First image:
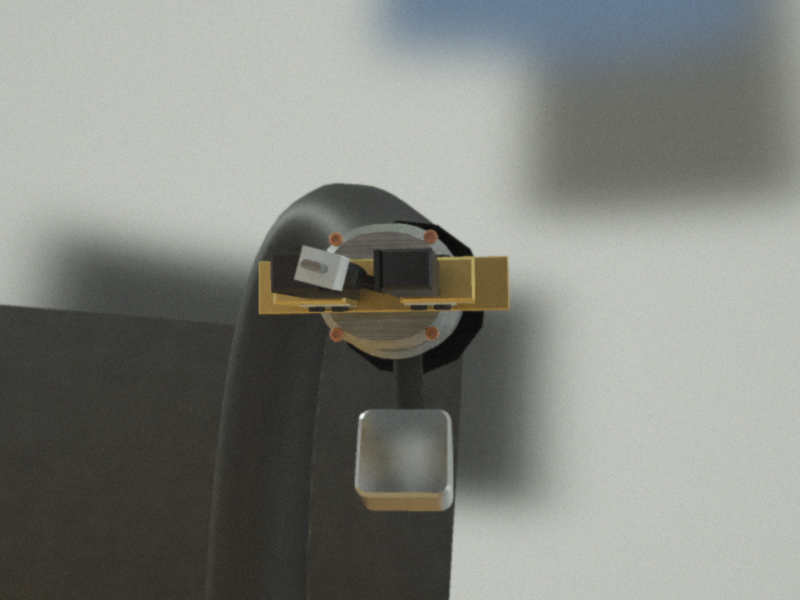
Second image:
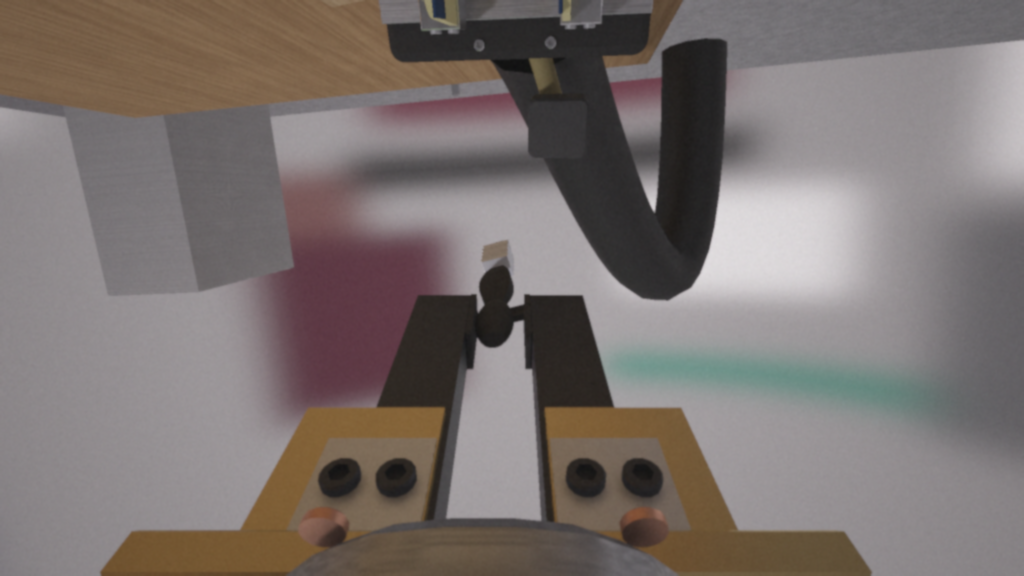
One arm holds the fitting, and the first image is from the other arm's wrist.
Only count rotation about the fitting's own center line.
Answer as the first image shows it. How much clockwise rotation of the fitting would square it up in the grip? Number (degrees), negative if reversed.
-16

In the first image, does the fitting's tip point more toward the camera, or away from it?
toward
